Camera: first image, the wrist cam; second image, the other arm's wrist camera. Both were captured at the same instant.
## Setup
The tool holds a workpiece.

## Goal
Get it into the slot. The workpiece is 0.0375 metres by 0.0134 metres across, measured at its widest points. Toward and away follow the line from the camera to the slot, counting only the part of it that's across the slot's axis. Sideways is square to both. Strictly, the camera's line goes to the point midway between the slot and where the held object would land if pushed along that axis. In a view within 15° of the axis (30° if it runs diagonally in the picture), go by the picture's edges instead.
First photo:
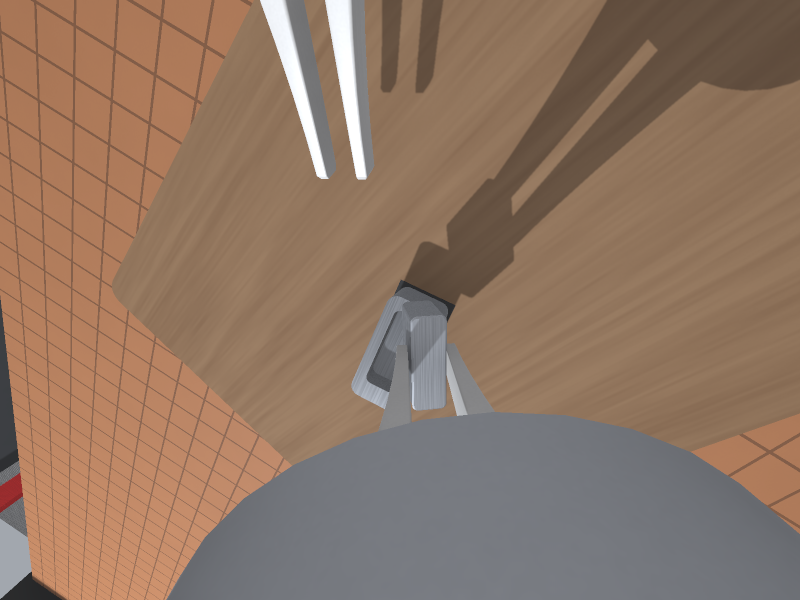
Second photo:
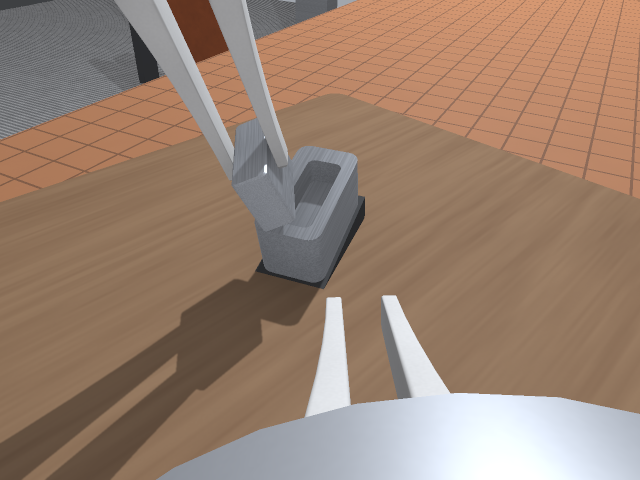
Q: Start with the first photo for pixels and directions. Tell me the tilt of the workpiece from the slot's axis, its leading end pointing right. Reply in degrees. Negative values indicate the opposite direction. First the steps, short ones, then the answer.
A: Leading end at [418, 342]
20 mm back along its center line: [427, 360]
If it were straight, that would be at [410, 358]
The difference has a component of 15.7 px right
At about 2.63 px/mm, that's 15.7 / 2.63 = 6.0 mm
Its rear end leans asin(6.0 / 20) = 17° that way, so its leading end points left
=> -17
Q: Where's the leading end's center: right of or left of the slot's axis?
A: Right
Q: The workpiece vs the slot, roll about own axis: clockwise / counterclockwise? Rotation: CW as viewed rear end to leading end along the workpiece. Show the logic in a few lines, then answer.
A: Across its leading end, its midline runs from [404, 343] to [431, 341]
Matched to the slot, that would run from [405, 337] to [430, 347]
So it's rolled about 25° counterclockwise
=> Counterclockwise
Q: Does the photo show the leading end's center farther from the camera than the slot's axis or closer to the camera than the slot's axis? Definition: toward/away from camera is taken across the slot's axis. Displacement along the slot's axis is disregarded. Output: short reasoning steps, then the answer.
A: The first photo: leading end at [418, 342], slot at [394, 352]
The second photo: leading end at [278, 194], slot at [310, 191]
Let g be the gap along the axis, d the offset away from the first photo's camera, and s the offset to the right in the first photo
s ≈ 6.9 mm
In the first photo it looks -9.2 mm out along the axis: 0.39 g + 0.92 d - 0.05 s = -9.2
In the second photo it looks 0.0 mm out along the axis: 0.74 g + 0.59 d + 0.34 s = 0.0
Solving: g = 6.8 mm, d = -12.5 mm
=> Closer
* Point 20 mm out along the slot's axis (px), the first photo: [384, 368]
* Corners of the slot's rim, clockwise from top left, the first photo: [396, 308], [426, 323], [392, 394], [364, 380]
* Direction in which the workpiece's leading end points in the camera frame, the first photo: [-0.13, -0.23, 0.97]
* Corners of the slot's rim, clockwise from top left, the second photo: [310, 159], [343, 165], [310, 229], [273, 220]
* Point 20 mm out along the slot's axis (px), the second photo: [306, 153]
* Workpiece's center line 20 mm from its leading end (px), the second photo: [255, 157]
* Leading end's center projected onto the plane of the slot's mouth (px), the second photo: [281, 207]
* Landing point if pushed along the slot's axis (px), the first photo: [420, 337]
